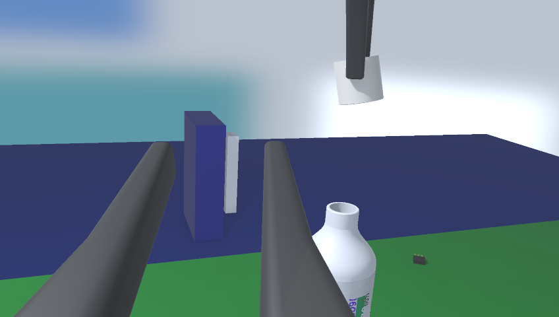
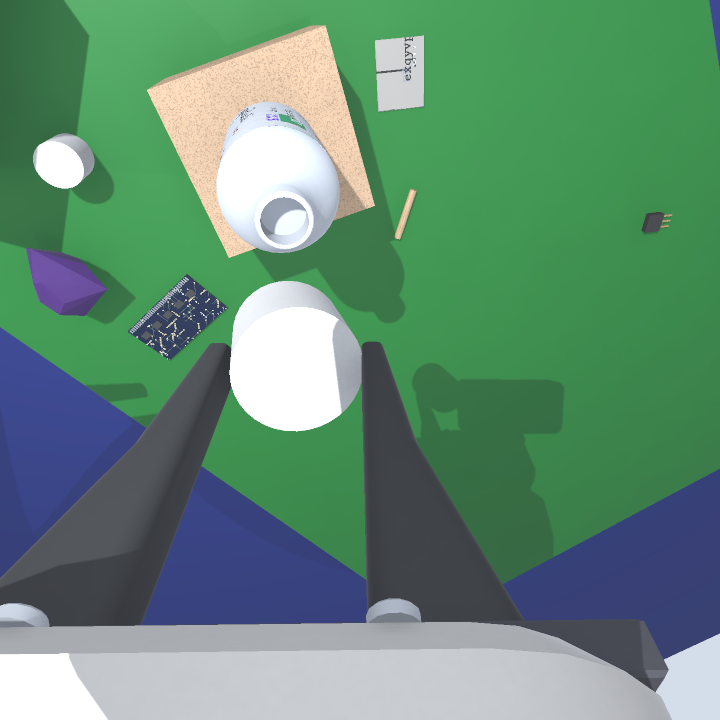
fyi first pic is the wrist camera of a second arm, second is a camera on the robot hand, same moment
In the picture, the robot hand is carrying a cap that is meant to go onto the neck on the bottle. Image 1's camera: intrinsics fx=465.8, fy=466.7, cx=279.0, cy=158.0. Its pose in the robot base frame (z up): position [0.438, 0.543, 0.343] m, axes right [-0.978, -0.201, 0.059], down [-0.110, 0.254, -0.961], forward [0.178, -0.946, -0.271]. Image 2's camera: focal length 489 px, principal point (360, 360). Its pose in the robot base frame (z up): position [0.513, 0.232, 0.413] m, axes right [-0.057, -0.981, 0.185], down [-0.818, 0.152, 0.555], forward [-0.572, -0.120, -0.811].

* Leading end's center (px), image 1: (361, 101)
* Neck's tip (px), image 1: (342, 207)
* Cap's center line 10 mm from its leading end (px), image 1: (359, 86)
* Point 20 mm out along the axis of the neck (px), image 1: (345, 181)
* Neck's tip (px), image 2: (284, 221)
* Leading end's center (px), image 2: (288, 334)
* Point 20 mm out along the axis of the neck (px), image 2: (288, 239)
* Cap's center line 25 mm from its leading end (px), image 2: (297, 367)
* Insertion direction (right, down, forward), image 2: [-0.18, -0.55, 0.81]
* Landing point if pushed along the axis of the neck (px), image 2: (275, 235)
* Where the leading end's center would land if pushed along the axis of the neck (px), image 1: (349, 210)
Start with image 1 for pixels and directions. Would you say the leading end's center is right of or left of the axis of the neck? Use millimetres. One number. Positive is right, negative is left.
5
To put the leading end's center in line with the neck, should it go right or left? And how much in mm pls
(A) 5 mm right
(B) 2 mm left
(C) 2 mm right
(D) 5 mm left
D
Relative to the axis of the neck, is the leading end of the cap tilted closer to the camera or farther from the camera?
Closer
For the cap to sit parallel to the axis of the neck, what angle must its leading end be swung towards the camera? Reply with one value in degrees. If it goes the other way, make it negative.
-3.2
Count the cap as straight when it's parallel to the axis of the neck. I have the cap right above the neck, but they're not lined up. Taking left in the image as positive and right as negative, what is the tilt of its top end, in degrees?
13.0°
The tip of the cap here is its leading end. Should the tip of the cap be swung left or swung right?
It should be swung left.
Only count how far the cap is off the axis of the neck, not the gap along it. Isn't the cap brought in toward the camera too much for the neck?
Yes
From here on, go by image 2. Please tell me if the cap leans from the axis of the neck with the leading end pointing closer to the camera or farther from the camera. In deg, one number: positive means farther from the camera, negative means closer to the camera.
13.1
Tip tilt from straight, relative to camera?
13.1° away from the camera.
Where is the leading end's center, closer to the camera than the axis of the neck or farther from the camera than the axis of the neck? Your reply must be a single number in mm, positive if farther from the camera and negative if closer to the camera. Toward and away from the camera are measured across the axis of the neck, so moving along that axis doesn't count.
5
